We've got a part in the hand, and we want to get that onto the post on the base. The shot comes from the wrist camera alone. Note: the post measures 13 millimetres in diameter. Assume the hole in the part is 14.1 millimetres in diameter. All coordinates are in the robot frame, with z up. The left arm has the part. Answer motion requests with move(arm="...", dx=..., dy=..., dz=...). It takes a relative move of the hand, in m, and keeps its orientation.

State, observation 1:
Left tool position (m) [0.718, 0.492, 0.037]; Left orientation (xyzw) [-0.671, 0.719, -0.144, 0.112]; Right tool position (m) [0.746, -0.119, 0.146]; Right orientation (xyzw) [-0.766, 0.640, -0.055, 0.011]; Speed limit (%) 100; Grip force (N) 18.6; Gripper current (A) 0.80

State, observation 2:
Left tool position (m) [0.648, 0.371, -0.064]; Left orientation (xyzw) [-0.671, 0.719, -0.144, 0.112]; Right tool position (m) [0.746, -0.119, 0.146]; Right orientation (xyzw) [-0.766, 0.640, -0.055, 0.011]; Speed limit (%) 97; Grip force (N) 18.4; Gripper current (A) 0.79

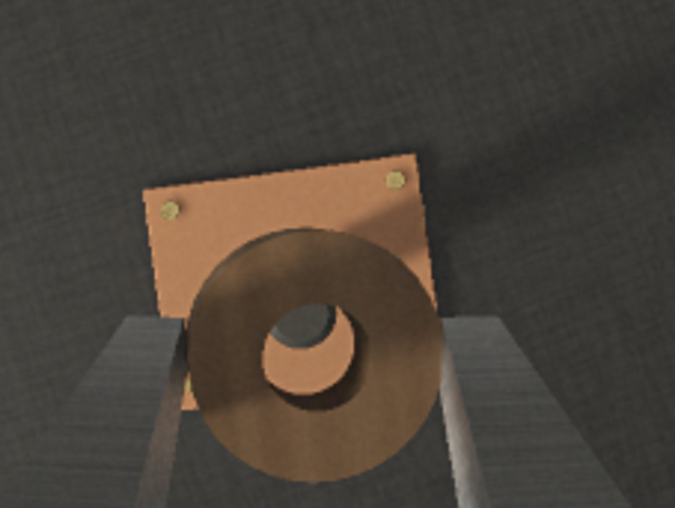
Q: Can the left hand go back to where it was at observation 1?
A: move(arm="left", dx=0.070, dy=0.121, dz=0.101)
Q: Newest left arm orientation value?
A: [-0.671, 0.719, -0.144, 0.112]
